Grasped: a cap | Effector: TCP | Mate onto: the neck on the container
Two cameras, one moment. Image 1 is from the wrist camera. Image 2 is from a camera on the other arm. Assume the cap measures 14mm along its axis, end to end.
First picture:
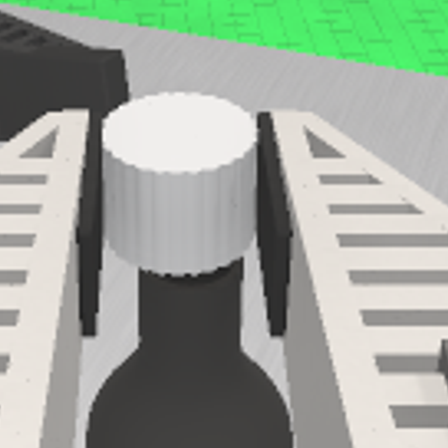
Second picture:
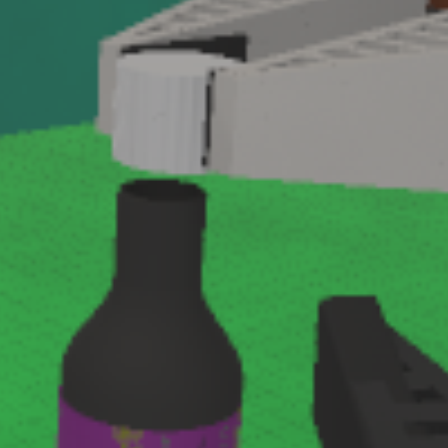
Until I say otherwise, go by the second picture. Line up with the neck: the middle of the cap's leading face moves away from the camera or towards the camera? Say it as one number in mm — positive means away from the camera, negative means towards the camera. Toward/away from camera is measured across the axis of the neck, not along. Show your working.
The second picture: leading end at (174, 157), neck at (162, 189)
The first picture: leading end at (179, 228), neck at (190, 258)
Let g be the gap along the axis, d the offset away from the second picture's camera, and s the offset to the right in the second picture
s ≈ 1.5 mm
In the second picture it looks 4.7 mm out along the axis: 0.96 g + 0.27 d = 4.7
In the first picture it looks -1.4 mm across the axis (right is positive): 0.79 d - 0.62 s = -1.4
Solving: g = 5.1 mm, d = -0.6 mm
So: 0.6
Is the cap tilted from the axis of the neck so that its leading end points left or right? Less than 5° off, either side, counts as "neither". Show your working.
Leading end at (174, 157)
10 mm back along its center line: (179, 88)
If it were straight, that would be at (179, 88)
The difference has a component of 0.6 px right
At about 7.16 px/mm, that's 0.6 / 7.16 = 0.1 mm
Its top leans asin(0.1 / 10) = 1° that way, so its leading end points left
So: neither
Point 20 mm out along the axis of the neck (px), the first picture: (191, 115)
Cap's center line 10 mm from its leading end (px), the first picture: (178, 156)
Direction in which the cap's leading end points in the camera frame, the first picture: [0.02, 0.89, 0.46]
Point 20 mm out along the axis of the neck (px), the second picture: (170, 51)
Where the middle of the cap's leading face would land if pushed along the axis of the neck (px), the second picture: (172, 191)
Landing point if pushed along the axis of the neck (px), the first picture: (179, 261)
